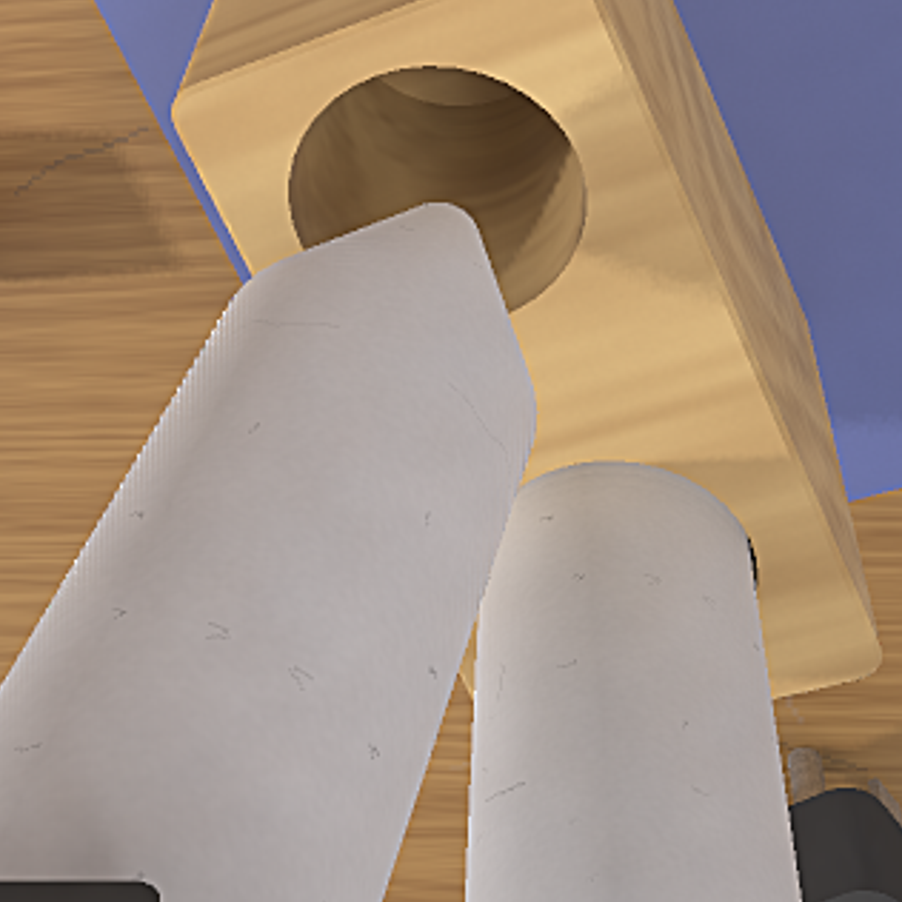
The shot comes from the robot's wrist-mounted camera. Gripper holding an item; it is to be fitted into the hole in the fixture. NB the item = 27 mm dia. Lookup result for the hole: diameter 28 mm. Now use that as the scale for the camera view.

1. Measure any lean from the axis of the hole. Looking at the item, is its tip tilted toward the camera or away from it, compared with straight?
toward
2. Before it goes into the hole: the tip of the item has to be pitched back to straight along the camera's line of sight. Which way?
Away from the lens
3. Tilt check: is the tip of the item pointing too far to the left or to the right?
right
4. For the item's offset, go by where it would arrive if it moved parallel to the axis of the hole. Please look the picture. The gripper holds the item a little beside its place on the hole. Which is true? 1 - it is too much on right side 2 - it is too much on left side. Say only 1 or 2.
1
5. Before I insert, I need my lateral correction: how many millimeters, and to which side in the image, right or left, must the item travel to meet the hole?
1.0 mm, left
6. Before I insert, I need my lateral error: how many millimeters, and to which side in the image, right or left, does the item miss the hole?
1.0 mm, right
